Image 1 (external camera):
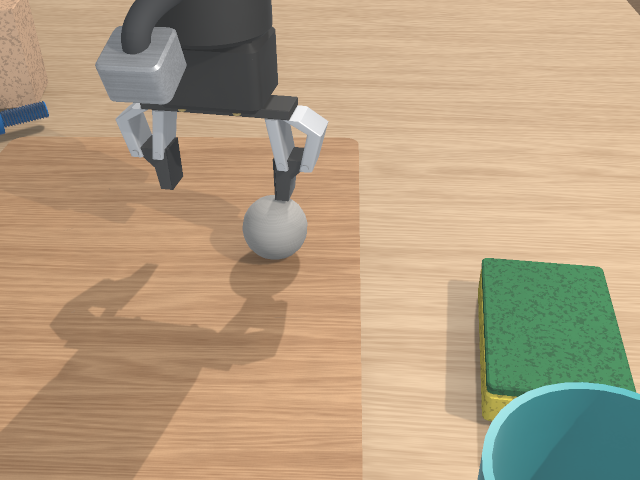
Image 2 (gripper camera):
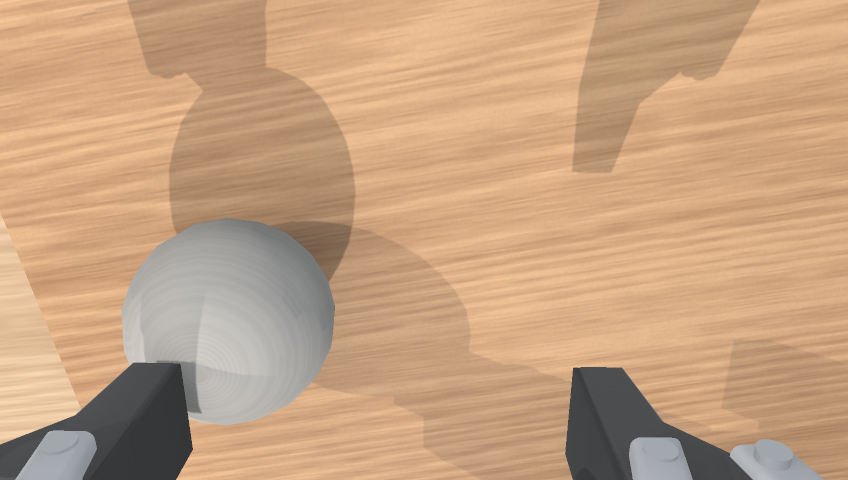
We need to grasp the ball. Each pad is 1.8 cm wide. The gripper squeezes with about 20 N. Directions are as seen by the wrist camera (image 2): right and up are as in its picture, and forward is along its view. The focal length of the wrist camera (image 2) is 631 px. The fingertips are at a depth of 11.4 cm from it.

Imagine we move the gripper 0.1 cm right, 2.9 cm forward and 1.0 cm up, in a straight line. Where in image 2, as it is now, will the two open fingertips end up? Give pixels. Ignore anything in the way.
(237, 327) and (541, 330)

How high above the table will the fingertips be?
1.3 cm

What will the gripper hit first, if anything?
The ball

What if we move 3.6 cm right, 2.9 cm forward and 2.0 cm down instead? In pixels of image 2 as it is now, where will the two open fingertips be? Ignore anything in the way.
(394, 459) and (698, 462)

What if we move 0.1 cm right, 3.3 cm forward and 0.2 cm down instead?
(244, 378) and (541, 381)

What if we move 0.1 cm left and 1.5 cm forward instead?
(209, 387) and (545, 390)
